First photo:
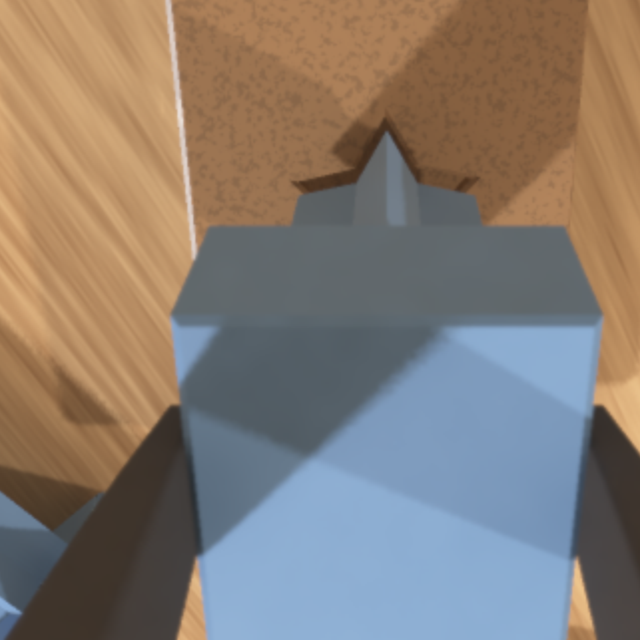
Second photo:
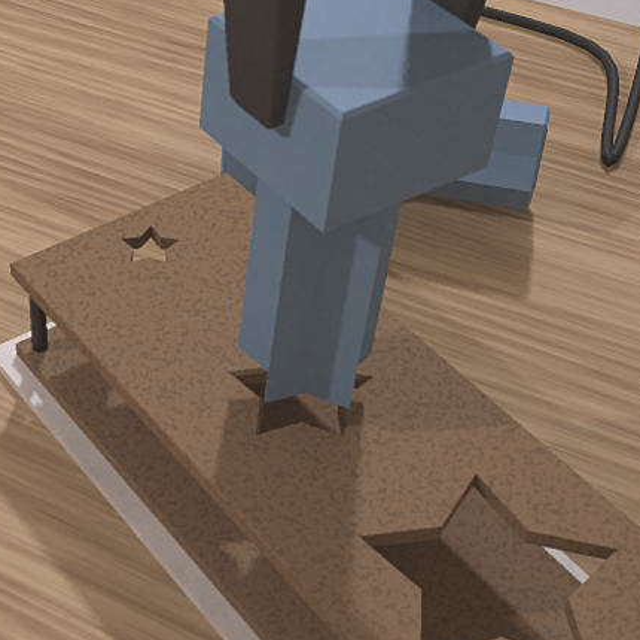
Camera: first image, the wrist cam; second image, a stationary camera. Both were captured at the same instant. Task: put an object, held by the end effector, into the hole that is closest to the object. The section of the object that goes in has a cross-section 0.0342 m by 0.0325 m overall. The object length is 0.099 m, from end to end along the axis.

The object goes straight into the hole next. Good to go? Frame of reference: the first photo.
No. Tilt the object's tail end 3° right, pivoting on its tip. Then guide it straight in.
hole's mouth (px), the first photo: [385, 208]
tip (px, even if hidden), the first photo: [386, 221]
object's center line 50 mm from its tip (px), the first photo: [386, 325]
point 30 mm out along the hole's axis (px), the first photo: [393, 261]
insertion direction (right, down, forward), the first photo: [-0.04, -0.51, 0.86]
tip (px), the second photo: [304, 369]
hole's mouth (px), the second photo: [300, 391]
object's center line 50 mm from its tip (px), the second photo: [328, 216]
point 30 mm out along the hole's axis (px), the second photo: [310, 307]
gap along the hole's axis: 0.81 cm
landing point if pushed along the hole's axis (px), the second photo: [301, 391]
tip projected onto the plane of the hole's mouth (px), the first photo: [385, 208]
